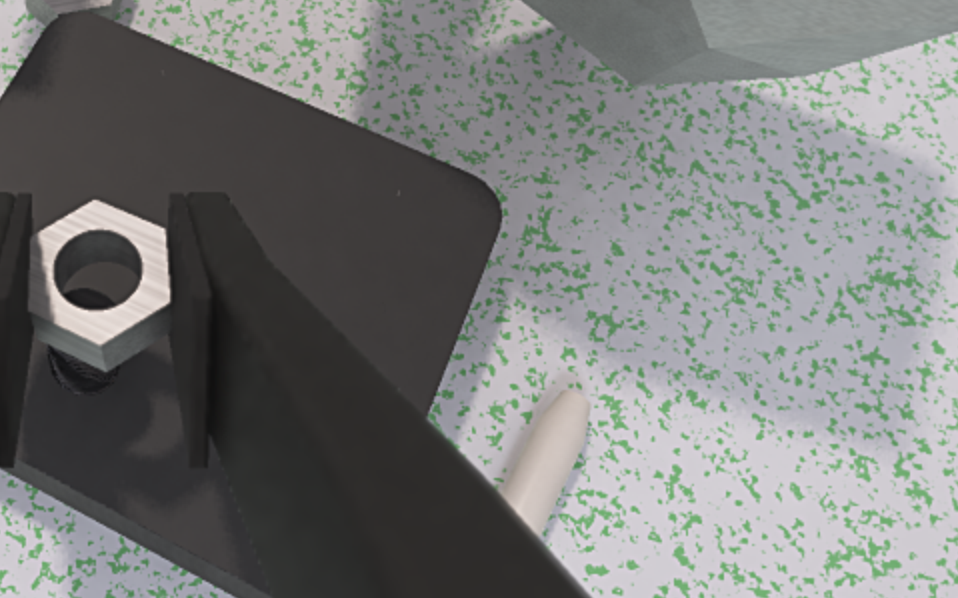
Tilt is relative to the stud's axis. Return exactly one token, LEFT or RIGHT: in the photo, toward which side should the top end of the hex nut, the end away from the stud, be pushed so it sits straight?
RIGHT
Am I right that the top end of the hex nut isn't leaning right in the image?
Yes
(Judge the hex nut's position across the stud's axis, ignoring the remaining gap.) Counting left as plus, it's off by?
-3.1 mm
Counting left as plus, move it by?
3.1 mm
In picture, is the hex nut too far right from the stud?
Yes
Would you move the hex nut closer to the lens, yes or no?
Yes
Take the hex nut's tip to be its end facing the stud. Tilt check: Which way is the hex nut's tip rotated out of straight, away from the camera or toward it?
The tip is rotated 5° toward the camera.
